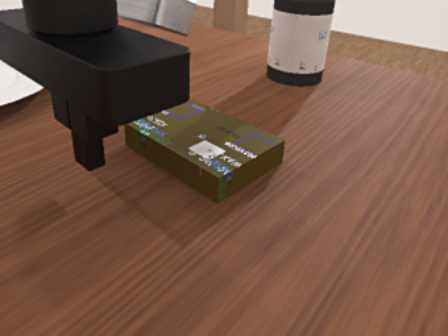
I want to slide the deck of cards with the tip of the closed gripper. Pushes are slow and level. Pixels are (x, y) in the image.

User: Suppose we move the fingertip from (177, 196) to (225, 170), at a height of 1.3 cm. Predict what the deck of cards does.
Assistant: It slides, and turns counterclockwise by about 15° (seen from above).
